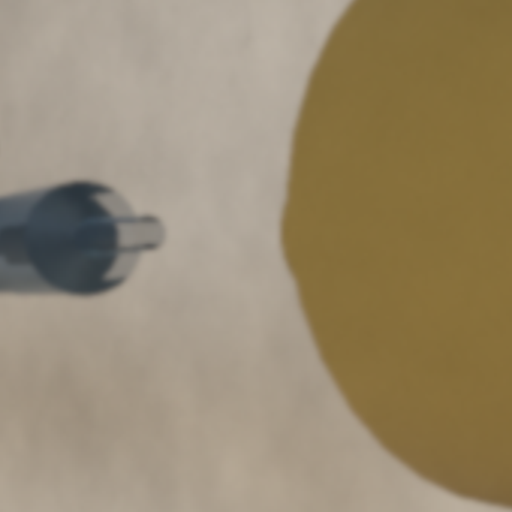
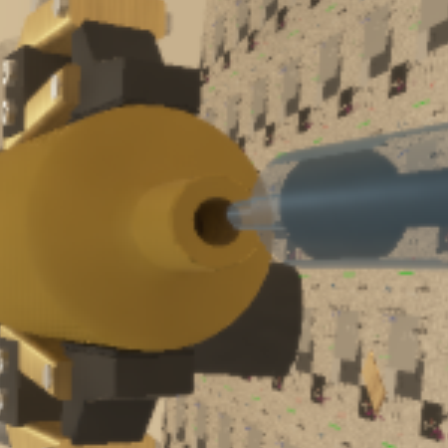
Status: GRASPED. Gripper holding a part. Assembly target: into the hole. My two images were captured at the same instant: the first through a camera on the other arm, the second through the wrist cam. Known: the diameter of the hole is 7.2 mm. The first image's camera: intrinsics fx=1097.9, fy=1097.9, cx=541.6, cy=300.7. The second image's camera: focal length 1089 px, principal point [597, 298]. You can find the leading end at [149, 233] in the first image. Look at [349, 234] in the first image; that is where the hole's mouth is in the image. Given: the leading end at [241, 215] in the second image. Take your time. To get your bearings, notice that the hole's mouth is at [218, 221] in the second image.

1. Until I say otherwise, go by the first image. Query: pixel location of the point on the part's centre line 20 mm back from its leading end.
[81, 238]

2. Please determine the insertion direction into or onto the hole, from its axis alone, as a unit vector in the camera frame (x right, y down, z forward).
[0.66, 0.00, -0.75]

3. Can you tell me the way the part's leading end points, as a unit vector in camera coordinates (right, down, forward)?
[0.66, 0.01, -0.75]

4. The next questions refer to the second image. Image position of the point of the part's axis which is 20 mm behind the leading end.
[315, 208]

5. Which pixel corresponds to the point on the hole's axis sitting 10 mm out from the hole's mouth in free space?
[245, 218]

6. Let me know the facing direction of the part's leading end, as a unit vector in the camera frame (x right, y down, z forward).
[-0.65, -0.02, 0.76]

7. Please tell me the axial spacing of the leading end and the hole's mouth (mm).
26

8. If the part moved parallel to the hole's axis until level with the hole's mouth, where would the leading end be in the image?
[166, 223]

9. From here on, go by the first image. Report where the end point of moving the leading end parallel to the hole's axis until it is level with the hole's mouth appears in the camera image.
[273, 218]

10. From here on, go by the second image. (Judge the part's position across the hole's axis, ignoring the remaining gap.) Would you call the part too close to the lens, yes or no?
Yes
